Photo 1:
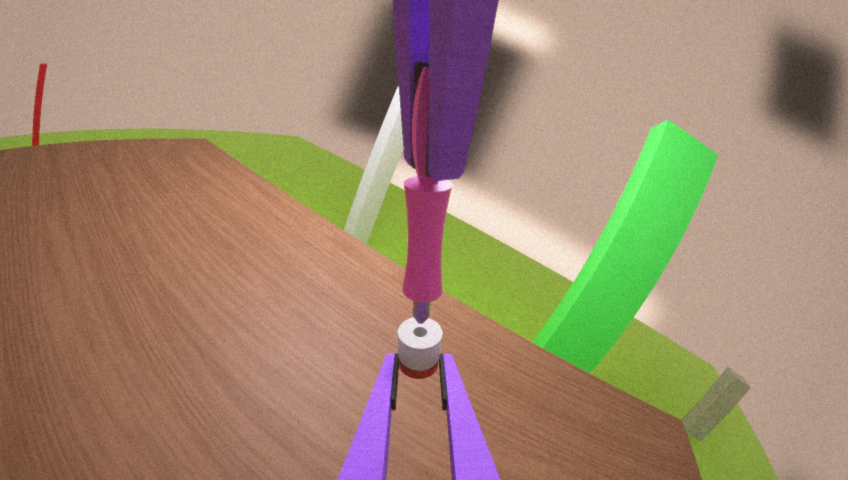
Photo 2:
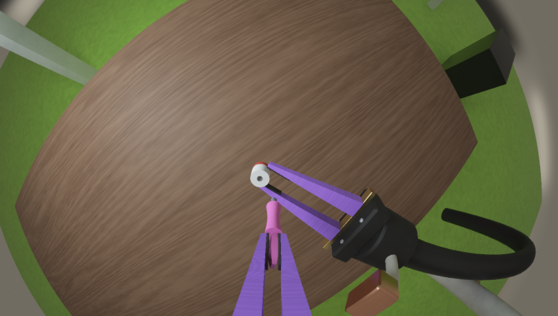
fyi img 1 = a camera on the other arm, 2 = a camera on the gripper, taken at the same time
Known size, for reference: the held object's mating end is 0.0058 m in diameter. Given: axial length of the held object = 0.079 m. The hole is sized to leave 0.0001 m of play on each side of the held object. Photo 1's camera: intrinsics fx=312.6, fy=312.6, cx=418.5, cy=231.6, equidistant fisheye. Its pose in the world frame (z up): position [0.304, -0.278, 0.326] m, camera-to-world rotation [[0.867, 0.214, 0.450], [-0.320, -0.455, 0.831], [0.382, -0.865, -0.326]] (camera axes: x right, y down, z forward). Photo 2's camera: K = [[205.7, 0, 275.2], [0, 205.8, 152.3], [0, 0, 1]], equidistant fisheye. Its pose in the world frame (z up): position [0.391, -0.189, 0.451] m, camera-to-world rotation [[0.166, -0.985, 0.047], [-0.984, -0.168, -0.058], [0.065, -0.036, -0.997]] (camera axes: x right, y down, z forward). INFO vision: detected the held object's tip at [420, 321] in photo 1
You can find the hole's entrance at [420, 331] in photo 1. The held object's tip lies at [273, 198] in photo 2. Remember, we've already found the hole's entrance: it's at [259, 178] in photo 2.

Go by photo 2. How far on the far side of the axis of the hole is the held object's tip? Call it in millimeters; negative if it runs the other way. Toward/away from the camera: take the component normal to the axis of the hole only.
+7
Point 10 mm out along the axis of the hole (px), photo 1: [421, 315]
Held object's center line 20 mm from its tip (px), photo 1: [423, 274]
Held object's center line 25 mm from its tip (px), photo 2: [273, 214]
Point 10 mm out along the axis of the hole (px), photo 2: [259, 183]
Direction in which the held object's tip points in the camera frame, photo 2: [0.00, -0.33, 0.94]
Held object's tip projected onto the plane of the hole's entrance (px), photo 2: [274, 186]
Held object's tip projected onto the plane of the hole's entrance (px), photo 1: [418, 361]
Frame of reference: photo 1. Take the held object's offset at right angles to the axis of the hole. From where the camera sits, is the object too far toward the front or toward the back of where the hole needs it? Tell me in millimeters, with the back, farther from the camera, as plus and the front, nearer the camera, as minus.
-17 mm
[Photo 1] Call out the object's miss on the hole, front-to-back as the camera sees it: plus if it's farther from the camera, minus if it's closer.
-17 mm
